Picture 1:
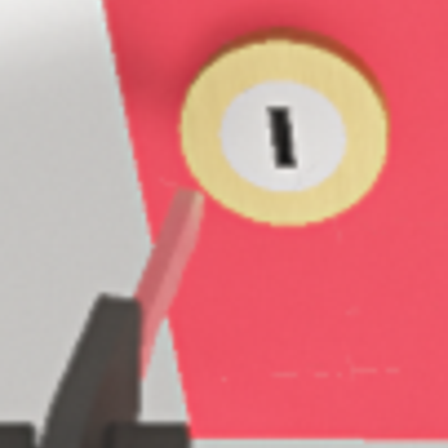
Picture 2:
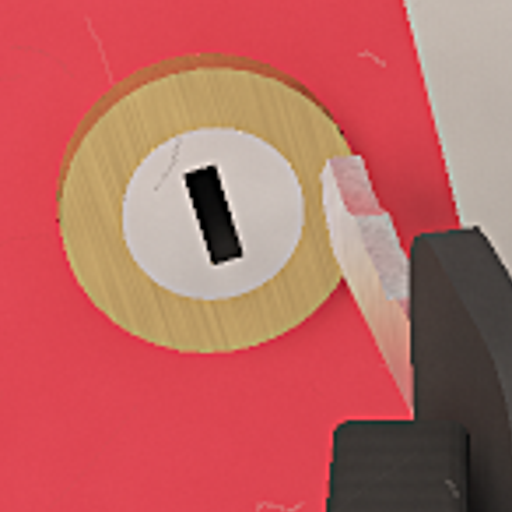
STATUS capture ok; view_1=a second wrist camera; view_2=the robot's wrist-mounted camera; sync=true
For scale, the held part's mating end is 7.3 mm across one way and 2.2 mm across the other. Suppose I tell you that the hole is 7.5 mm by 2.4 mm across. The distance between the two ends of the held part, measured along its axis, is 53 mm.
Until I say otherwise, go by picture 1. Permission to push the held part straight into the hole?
No. Swing the held part's back end 2.1 degrees right, pivoting on its tip. Roll it 11.6 degrees counterclockwise, as seen from its back end. Move the held part 7 mm right and 6 mm toward the camera. Then guide it straight in.
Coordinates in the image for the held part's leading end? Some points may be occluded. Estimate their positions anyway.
[192, 202]
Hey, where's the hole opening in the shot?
[282, 137]
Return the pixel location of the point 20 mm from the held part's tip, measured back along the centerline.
[147, 316]
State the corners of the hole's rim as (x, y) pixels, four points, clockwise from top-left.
[266, 107], [289, 105], [297, 167], [274, 168]
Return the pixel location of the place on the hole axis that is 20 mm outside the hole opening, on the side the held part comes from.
[252, 249]
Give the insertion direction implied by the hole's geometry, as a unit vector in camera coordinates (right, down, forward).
[0.24, -0.72, 0.65]
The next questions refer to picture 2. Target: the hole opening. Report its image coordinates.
[213, 215]
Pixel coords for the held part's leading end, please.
[337, 186]
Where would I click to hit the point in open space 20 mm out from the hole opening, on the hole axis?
[253, 335]
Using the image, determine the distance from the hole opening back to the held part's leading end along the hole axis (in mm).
7 mm
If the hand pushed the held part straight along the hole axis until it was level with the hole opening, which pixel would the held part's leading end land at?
[320, 146]
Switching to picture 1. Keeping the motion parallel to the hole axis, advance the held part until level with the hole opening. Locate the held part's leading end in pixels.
[205, 163]
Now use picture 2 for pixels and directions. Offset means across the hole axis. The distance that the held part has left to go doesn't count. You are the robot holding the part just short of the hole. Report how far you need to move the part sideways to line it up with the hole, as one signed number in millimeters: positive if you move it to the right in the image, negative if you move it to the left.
-9 mm
